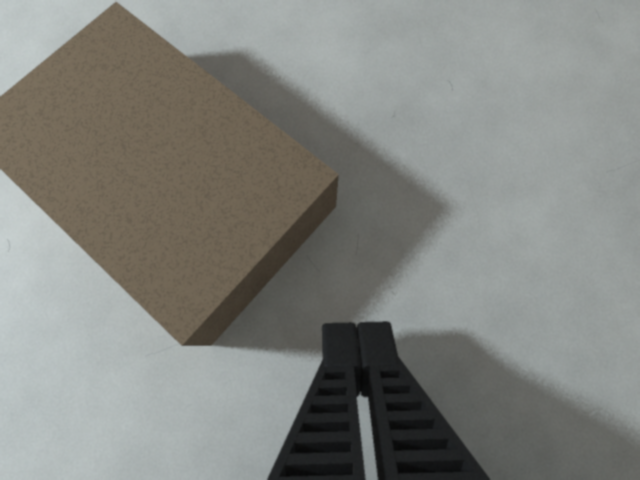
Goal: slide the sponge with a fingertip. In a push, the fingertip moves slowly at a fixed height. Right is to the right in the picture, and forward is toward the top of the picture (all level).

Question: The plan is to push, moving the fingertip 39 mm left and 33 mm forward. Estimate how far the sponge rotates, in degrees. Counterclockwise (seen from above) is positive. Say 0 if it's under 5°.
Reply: 0
